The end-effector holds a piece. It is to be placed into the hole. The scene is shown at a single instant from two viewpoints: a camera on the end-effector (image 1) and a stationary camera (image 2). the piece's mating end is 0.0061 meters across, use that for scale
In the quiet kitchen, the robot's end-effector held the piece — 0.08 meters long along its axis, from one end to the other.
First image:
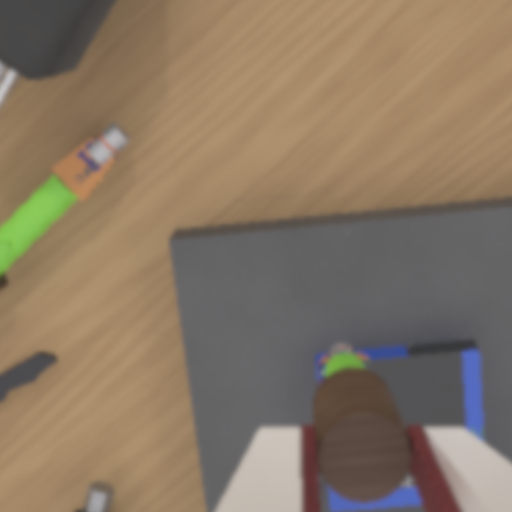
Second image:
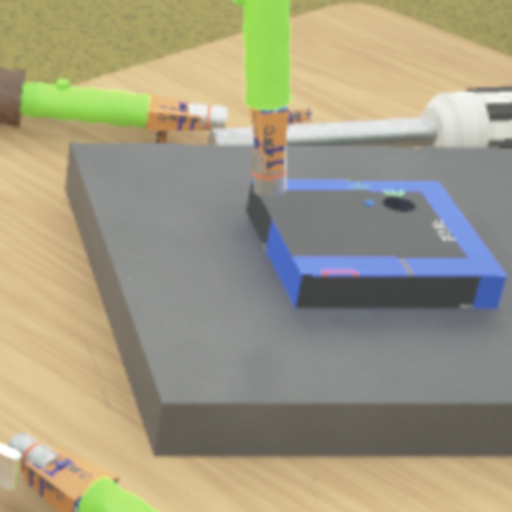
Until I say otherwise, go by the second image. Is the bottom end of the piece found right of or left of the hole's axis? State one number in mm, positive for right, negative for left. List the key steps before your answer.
Tip at (269, 189), hole at (399, 204)
Gap along the axis ≈ 14.7 mm
Pushed straight in, it lands at (257, 258)
Its miss has a component of 127.7 px left
Scale that way ≈ 5.2 px/mm
Offset = 127.7 / 5.2 = 24.6 mm
Final answer: -24.6
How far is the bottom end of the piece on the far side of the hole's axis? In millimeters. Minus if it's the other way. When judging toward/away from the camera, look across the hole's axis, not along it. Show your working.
The second image: tip at (269, 189), hole at (399, 204)
The first image: tip at (341, 356), hole at (442, 459)
Let g be the gap along the axis, d the offset away from the second image's camera, and s the offset to the right in the second image
s ≈ -24.5 mm
In the second image it looks -1.8 mm out along the axis: 0.9 g + 0.43 d + 0.02 s = -1.8
In the first image it looks -14.5 mm across the axis (right is positive): 0.83 d - 0.56 s = -14.5
Solving: g = 14.8 mm, d = -34.0 mm
Final answer: -34.0
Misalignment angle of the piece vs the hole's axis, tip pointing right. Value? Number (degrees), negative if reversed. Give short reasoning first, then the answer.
Tip at (269, 189)
30 mm back along its center line: (266, 40)
If it were straight, that would be at (297, 39)
The difference has a component of 29.6 px left
At about 5.73 px/mm, that's 29.6 / 5.73 = 5.2 mm
Its rear end leans asin(5.2 / 30) = 10° that way, so its tip points right
Final answer: +10
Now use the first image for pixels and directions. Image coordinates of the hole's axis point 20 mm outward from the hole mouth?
(455, 500)
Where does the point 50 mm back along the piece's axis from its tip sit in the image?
(353, 408)
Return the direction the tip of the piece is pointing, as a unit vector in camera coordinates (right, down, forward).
[0.01, -0.10, 1.00]
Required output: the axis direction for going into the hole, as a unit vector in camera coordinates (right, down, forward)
[0.00, -0.28, 0.96]
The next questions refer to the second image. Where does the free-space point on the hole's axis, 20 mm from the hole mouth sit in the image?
(419, 114)
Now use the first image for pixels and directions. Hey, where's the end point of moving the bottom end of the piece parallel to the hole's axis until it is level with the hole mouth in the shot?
(338, 334)
